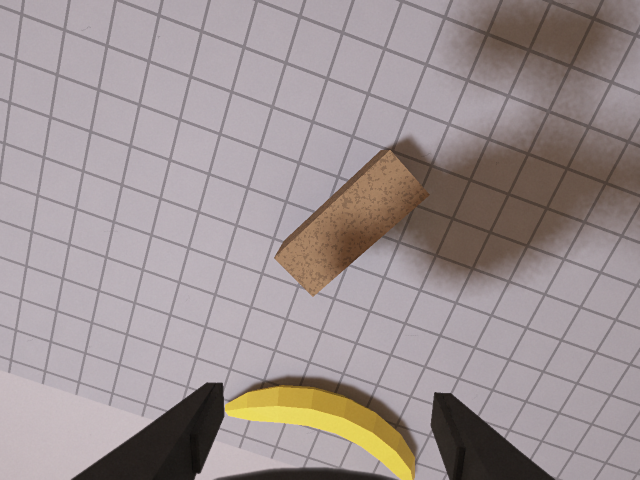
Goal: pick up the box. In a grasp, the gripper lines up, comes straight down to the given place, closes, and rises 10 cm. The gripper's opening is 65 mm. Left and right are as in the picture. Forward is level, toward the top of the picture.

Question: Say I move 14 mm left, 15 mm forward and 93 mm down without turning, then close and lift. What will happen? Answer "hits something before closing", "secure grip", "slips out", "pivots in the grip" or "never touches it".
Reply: slips out
